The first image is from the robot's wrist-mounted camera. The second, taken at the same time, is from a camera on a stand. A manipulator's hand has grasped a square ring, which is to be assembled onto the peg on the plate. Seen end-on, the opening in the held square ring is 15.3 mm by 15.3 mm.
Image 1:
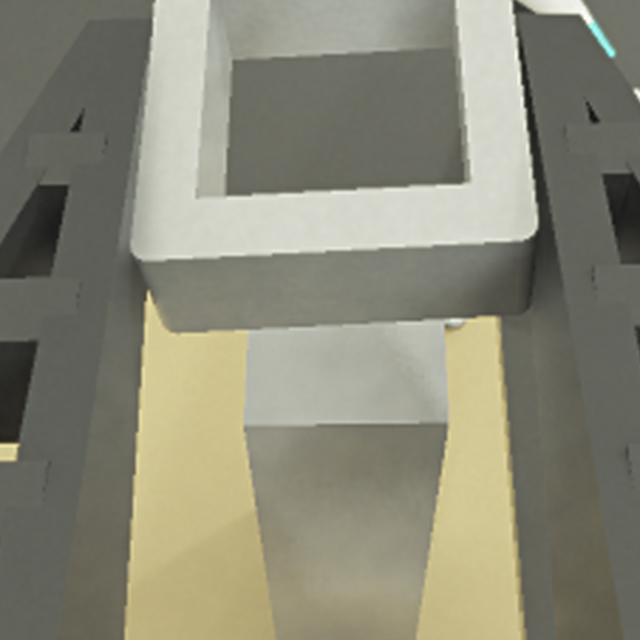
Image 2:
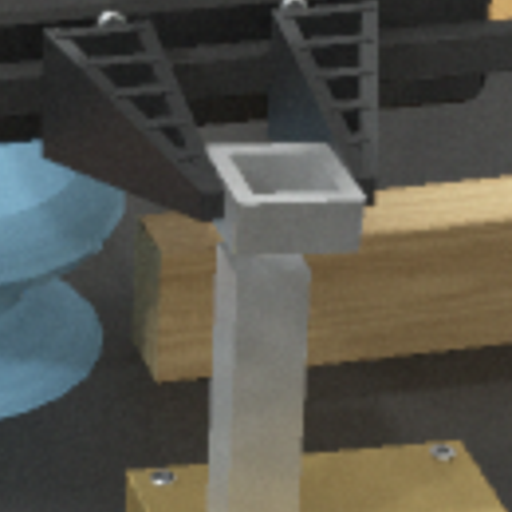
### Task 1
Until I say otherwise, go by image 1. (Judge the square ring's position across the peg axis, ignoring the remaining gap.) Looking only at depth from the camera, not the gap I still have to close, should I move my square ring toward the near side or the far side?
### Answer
Toward the near side.
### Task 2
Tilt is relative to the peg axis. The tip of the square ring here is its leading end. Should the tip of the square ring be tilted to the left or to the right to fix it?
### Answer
The tip should be tilted to the left.
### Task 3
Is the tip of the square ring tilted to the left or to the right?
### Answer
The tip is tilted to the right.
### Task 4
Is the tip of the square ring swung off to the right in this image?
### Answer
Yes.
